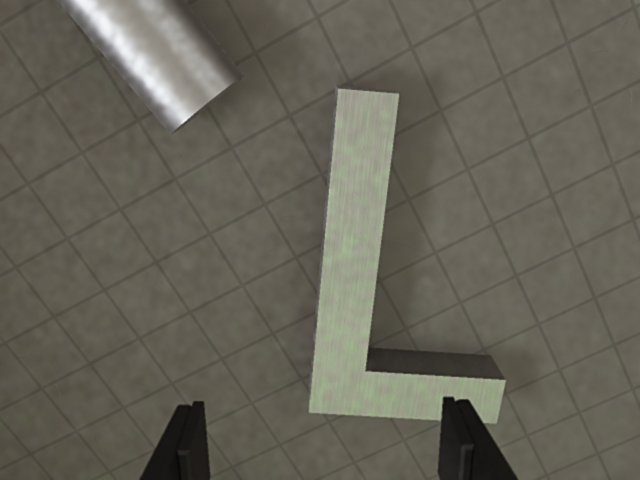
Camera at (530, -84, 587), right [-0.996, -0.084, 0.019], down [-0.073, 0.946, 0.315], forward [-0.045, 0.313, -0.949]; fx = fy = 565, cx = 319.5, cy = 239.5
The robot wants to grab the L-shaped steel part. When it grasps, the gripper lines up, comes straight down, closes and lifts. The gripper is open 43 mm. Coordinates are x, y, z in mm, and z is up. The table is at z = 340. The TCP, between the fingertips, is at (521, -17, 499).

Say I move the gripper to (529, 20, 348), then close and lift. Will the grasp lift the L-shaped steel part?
No.

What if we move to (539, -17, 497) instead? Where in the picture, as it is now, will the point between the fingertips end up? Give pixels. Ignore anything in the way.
(228, 424)

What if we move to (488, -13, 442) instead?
(432, 323)

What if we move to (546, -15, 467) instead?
(219, 347)

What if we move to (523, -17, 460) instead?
(314, 335)

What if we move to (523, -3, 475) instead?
(307, 416)
